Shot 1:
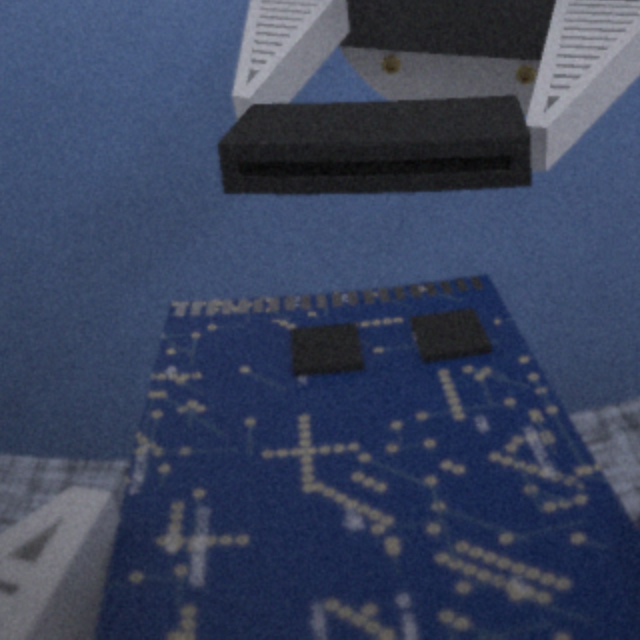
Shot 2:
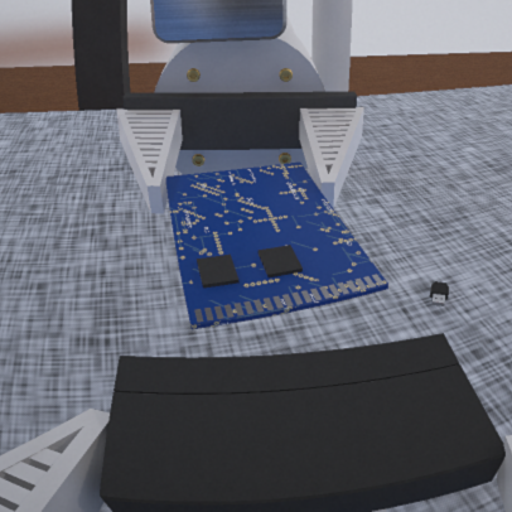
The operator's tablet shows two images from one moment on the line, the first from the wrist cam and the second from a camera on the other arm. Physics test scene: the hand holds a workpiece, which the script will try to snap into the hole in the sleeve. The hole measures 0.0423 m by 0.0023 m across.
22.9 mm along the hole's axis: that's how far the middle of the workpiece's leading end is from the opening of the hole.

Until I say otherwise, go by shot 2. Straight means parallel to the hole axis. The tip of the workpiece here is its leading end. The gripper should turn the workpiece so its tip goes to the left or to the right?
So the tip goes to the left.

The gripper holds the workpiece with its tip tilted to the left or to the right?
The tip is tilted to the right.

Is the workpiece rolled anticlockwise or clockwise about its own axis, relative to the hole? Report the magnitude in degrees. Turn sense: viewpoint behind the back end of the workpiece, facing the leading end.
0°

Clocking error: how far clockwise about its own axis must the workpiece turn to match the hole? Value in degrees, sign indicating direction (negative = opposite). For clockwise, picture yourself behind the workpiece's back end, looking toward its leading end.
0

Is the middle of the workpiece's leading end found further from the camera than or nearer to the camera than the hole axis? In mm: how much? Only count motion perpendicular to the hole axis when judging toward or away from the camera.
Further, 10 mm

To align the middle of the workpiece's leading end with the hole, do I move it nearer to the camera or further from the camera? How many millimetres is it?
Nearer, 10 mm

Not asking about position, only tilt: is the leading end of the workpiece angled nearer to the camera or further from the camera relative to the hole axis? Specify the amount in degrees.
Further, 1°

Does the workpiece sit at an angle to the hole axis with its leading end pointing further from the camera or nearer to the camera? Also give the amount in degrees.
Further, 1°
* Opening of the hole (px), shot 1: (372, 169)
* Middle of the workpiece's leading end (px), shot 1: (330, 297)
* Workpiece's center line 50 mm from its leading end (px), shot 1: (376, 595)
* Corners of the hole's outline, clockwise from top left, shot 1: (237, 163), (511, 156), (511, 170), (239, 176)
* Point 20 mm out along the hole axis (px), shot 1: (358, 223)
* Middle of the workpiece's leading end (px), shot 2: (294, 309)
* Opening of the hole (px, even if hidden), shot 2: (285, 369)
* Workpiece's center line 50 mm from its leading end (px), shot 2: (240, 188)
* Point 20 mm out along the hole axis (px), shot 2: (273, 285)
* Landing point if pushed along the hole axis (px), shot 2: (313, 400)
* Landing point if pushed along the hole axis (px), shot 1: (350, 225)

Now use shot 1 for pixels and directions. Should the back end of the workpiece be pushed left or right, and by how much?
Left, 10°
